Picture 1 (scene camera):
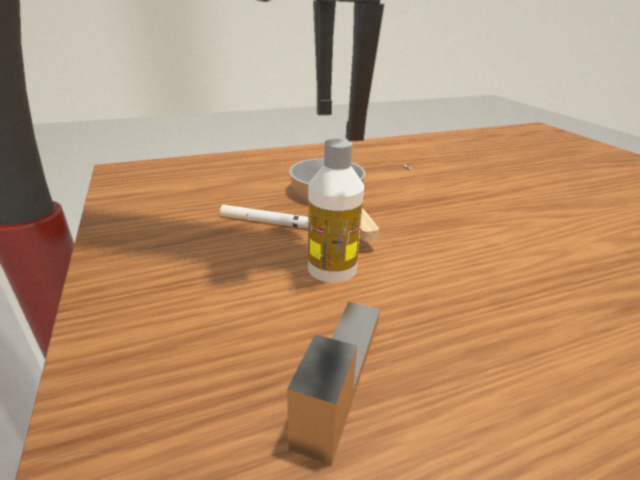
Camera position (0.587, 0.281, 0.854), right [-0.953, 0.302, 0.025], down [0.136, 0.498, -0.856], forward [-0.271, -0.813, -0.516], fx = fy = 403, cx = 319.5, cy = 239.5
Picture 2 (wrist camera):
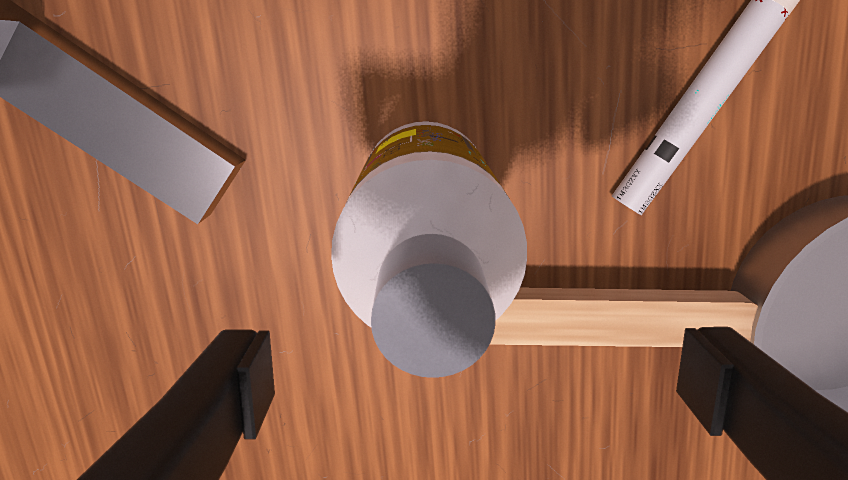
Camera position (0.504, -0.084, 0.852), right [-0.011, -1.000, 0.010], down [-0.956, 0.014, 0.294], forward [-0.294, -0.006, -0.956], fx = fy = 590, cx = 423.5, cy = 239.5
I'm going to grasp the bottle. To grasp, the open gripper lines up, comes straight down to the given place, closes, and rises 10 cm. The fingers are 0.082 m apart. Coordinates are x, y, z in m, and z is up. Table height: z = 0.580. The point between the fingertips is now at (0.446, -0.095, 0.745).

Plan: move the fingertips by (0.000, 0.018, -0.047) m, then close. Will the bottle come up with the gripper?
Yes.
